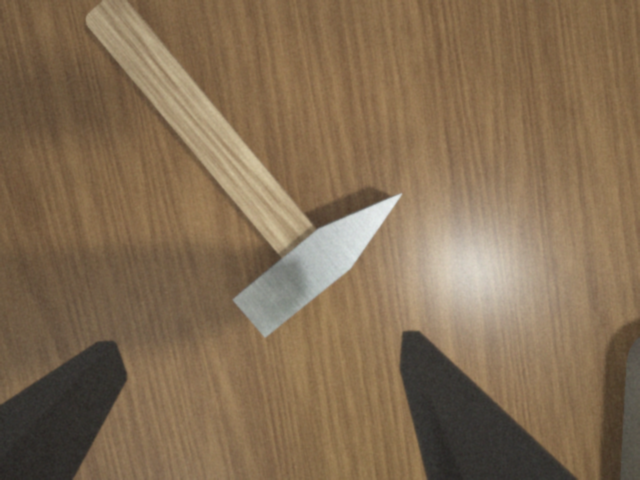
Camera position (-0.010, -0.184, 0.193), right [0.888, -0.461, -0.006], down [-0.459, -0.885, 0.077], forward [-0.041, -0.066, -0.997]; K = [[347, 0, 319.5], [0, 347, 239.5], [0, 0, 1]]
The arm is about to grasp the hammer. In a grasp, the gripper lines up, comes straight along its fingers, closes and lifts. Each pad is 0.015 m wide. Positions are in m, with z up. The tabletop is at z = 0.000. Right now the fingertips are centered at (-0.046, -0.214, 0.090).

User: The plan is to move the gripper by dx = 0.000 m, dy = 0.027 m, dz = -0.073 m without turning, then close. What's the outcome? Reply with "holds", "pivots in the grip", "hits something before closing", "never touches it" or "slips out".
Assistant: hits something before closing

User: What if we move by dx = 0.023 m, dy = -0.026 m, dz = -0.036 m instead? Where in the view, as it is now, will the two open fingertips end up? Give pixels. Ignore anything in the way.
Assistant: (251, 351) and (458, 344)

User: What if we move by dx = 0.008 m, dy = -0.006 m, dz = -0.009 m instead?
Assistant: (167, 352) and (424, 343)

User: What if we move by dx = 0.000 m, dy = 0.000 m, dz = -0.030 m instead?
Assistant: (165, 327) and (383, 320)

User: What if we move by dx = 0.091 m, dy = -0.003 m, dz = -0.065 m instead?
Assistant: (364, 223) and (541, 217)
